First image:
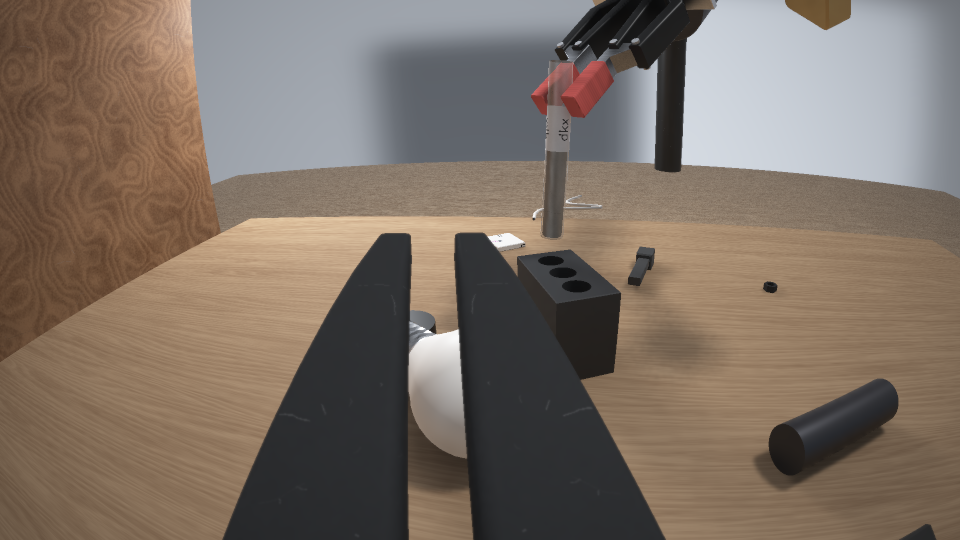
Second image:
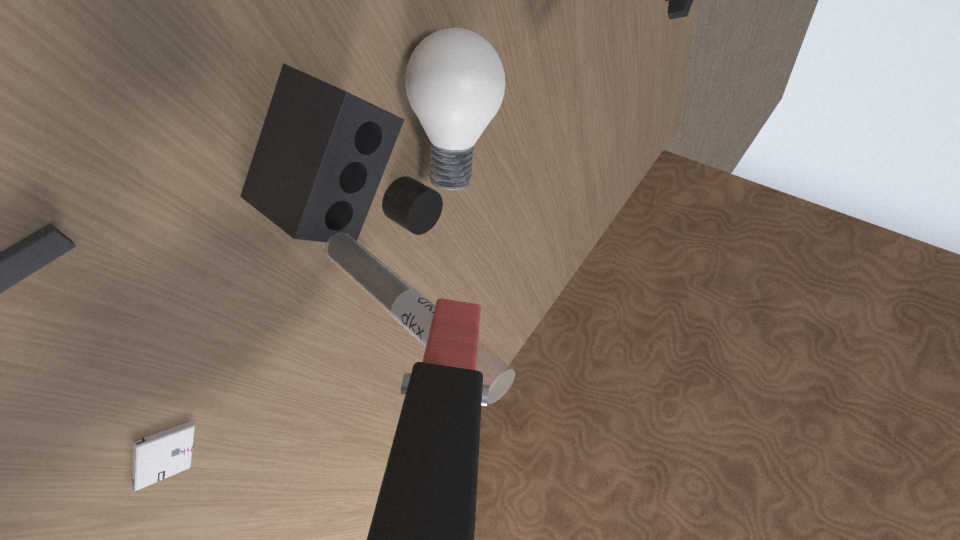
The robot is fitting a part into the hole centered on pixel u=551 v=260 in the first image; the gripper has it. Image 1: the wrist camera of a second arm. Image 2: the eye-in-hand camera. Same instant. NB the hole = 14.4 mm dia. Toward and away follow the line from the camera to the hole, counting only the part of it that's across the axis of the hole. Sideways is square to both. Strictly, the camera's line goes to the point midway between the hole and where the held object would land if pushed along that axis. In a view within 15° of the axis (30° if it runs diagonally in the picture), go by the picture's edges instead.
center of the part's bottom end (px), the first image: (551, 236)
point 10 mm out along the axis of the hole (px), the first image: (550, 243)
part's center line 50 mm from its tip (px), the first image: (557, 149)
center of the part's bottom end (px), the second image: (337, 245)
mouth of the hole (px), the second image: (339, 215)
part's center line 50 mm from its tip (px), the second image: (407, 305)
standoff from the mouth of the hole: 10 mm
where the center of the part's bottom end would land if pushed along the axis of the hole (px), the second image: (324, 235)
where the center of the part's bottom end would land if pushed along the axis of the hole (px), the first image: (551, 253)
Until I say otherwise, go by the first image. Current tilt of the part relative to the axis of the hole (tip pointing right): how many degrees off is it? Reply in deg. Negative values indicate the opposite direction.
-4
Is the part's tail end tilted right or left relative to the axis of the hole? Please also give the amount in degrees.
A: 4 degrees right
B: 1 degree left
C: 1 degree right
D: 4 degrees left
A
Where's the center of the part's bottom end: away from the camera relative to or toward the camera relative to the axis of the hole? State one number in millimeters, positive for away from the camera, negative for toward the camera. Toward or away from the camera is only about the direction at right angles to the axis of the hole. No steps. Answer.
11
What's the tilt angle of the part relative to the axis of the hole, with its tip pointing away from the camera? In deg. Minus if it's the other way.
-3
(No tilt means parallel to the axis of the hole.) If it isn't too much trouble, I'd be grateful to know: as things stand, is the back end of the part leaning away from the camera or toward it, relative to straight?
Away
